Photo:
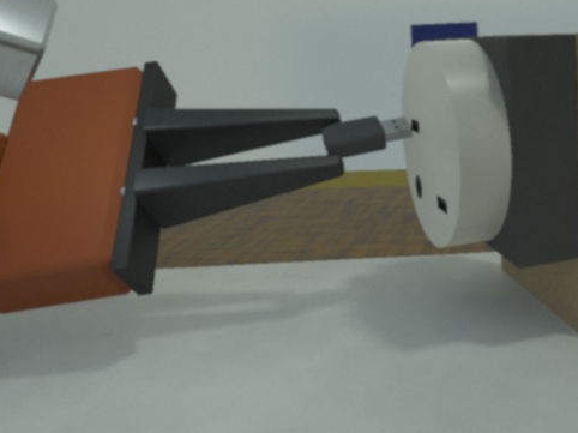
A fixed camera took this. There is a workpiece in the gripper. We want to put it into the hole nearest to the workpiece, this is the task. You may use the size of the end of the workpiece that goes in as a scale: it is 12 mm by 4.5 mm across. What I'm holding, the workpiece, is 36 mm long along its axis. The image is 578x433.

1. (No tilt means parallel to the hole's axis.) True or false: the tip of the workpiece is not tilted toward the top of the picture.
False
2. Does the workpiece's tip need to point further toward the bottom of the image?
Yes
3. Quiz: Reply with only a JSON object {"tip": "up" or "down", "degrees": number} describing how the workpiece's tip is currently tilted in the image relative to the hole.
{"tip": "up", "degrees": 6}
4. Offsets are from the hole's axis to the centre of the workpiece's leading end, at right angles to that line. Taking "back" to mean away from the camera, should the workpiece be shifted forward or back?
forward
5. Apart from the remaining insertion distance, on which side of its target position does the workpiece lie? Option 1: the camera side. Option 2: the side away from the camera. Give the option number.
2
